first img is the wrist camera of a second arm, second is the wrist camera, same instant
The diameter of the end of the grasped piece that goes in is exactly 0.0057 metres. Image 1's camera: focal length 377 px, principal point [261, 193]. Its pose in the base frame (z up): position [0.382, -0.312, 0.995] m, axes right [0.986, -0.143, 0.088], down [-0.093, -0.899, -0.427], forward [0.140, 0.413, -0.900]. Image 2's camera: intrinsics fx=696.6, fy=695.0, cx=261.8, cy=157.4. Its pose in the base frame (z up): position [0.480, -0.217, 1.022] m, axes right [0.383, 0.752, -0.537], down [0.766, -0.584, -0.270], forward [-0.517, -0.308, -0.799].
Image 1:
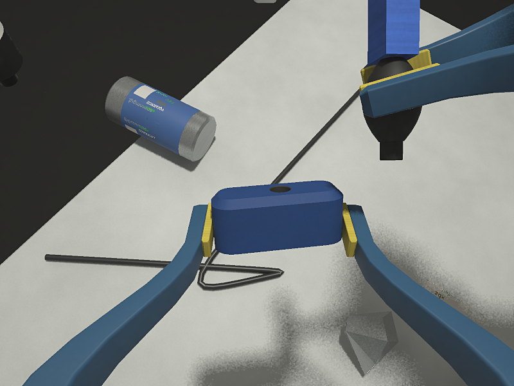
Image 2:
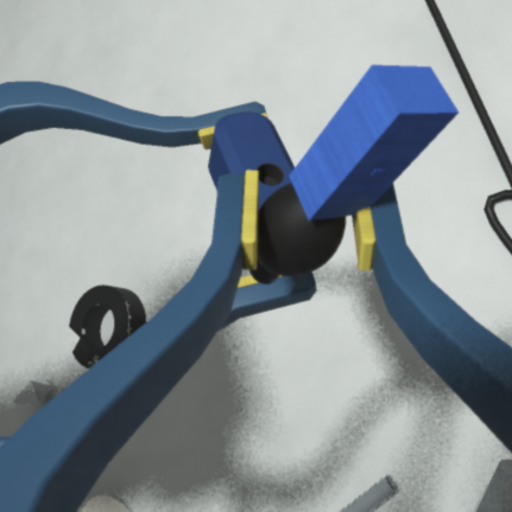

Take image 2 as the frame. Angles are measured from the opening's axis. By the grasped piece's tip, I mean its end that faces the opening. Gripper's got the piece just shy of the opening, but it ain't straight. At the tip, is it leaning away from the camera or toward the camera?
Toward
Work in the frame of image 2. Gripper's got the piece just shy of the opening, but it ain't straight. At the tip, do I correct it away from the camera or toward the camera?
Away
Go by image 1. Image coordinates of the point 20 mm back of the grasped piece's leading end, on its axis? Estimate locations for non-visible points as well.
[391, 81]
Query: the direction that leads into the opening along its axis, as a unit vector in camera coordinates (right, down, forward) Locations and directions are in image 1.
[0.04, 0.94, 0.33]
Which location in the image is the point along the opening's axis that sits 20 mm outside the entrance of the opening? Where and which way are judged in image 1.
[278, 120]
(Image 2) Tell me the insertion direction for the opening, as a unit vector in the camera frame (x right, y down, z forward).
[-0.17, 0.61, 0.78]
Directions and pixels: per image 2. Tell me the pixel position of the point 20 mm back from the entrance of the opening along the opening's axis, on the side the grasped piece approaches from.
[287, 115]
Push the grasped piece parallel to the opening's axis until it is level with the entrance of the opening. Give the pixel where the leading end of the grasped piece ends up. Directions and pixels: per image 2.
[254, 295]
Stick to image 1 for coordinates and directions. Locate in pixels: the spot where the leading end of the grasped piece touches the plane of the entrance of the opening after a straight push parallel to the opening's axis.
[388, 196]
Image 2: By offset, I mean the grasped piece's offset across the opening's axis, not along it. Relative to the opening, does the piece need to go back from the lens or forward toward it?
Back from the lens, 30.1 mm.
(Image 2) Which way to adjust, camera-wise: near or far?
Far.
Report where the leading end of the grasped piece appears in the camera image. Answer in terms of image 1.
[391, 160]
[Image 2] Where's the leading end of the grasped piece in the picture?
[262, 271]
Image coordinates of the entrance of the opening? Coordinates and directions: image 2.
[270, 174]
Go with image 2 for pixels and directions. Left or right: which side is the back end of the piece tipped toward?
Right
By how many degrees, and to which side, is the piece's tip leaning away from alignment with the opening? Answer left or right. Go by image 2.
13 degrees, left
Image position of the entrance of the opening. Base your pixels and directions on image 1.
[280, 188]
